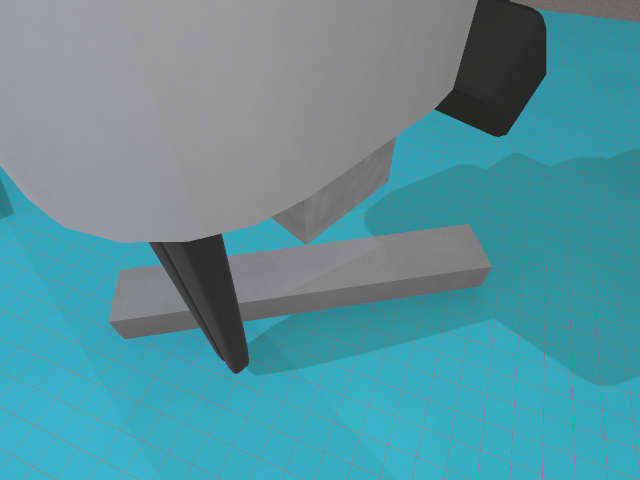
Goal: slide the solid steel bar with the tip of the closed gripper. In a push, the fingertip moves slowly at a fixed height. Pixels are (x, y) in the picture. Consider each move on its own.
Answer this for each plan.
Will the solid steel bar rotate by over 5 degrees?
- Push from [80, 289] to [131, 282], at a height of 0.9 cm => No
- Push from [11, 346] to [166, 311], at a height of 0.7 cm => No
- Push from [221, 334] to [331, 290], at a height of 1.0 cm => No
